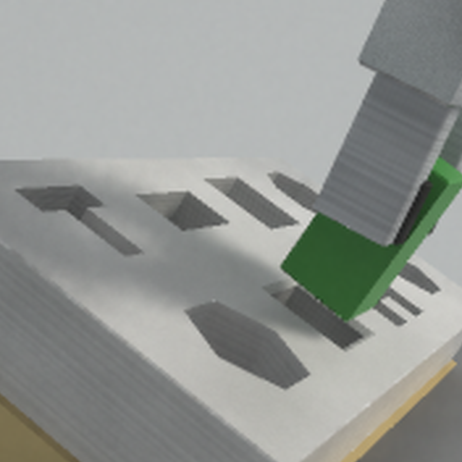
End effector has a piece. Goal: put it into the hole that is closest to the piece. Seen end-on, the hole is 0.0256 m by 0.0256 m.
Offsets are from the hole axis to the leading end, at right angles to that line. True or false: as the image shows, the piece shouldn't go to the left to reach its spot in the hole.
True

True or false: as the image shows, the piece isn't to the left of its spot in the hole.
False

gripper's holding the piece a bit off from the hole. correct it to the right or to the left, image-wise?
to the right
